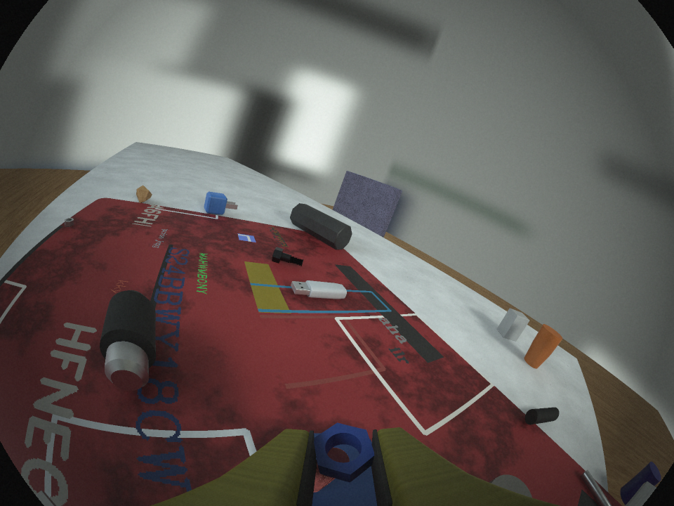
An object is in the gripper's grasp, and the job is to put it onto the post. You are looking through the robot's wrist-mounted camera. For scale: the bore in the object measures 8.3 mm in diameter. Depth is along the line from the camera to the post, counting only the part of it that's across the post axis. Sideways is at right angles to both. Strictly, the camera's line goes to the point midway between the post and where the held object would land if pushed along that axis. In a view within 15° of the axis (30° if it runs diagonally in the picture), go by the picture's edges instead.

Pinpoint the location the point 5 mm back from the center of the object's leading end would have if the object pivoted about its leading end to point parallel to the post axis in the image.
(350, 450)

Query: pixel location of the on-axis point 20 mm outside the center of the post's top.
(367, 424)

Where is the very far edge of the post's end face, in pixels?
(344, 450)

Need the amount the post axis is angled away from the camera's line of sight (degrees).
29.2

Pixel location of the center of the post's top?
(335, 459)

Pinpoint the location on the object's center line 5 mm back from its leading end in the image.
(343, 450)

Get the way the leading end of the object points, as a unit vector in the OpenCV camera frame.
[0.01, 0.94, 0.33]

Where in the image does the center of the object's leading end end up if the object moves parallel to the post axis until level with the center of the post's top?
(339, 462)

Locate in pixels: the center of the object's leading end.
(343, 457)

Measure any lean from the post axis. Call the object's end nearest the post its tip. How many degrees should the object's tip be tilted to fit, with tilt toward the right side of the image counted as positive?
-15.6°

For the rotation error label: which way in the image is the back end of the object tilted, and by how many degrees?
Left, 15.6°

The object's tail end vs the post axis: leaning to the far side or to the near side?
near side

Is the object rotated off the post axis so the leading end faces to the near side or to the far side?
far side

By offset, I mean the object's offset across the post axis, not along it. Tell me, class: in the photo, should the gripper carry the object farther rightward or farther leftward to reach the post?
It should carry it farther leftward.

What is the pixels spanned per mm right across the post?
3.7

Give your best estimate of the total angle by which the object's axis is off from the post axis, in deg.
20.3
